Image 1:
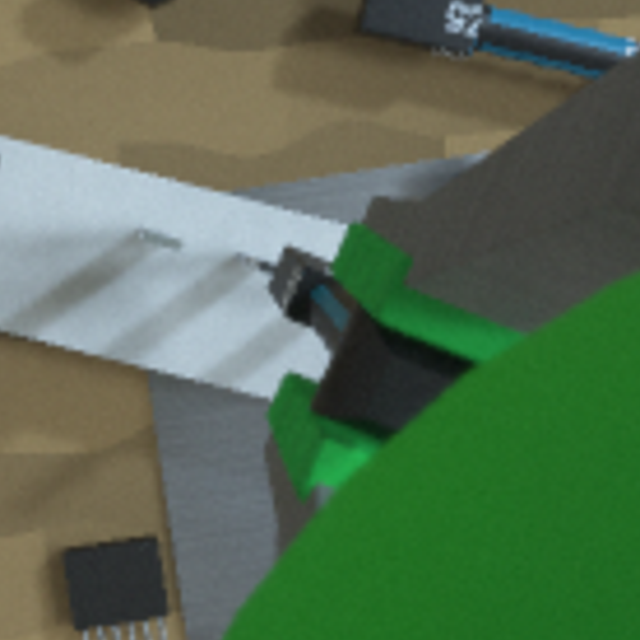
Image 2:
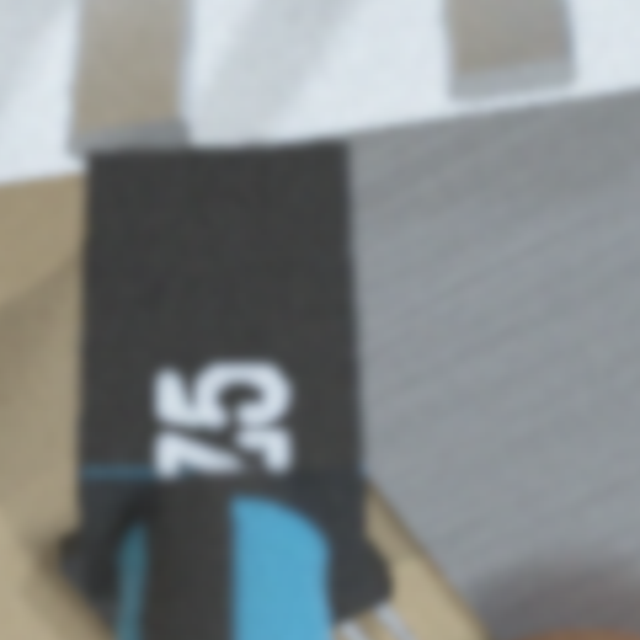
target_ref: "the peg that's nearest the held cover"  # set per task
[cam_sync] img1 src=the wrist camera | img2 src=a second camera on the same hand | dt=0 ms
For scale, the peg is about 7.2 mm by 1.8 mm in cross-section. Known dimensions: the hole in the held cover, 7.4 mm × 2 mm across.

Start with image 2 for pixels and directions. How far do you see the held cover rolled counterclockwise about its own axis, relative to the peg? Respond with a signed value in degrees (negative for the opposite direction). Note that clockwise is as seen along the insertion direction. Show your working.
Across its leading end, its midline runs from (88, 210) to (351, 199)
Matched to the peg, that would run from (90, 224) to (350, 185)
So it's rolled about 8° clockwise
So: -8
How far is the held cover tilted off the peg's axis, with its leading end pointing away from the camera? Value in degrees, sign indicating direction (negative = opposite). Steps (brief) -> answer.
Leading end at (219, 205)
20 mm back along its center line: (222, 470)
If it were straight, that would be at (213, 437)
The difference has a component of 33.9 px away from the camera
At about 16.54 px/mm, that's 33.9 / 16.54 = 2.0 mm
Its back end leans asin(2.0 / 20) = 6° that way, so its leading end points towards the camera
So: -6
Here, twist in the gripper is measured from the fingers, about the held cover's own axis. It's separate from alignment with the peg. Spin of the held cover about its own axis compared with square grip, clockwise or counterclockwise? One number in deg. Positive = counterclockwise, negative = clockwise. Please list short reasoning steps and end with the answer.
Across its leading end, its midline runs from (88, 210) to (351, 199)
Square in the fingers, that would run from (88, 210) to (351, 199)
So it's rolled about 0°
So: 0
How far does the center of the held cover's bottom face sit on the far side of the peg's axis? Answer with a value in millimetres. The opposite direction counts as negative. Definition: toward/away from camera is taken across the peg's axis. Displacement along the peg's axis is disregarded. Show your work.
Leading end at (219, 205), peg at (127, 140)
Gap along the axis ≈ 7.3 mm
Pushed straight on, it lands at (221, 129)
Its miss has a component of 15.0 px towards the camera
Scale that way ≈ 16.09 px/mm
Offset = 15.0 / 16.09 = 0.9 mm
So: -0.9
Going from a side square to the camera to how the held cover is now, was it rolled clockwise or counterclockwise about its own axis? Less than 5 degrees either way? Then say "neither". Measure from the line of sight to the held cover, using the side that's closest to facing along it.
neither
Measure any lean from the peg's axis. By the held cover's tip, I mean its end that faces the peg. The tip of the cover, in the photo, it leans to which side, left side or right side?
left
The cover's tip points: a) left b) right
a
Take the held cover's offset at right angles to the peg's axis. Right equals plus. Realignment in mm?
-5.1 mm
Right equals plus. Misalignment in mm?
5.1 mm
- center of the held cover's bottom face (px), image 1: (312, 281)
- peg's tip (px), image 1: (278, 270)
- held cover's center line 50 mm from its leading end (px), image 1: (368, 345)
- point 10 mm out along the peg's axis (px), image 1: (286, 273)
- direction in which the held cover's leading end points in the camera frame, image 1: [0.00, -0.16, 0.99]
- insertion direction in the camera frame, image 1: [-0.02, -0.06, 1.00]
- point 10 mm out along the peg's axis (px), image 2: (121, 245)
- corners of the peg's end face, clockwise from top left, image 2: (60, 135), (188, 115), (194, 145), (67, 164)
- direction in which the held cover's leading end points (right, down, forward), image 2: [0.02, -0.78, 0.62]
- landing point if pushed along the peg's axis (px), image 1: (305, 278)
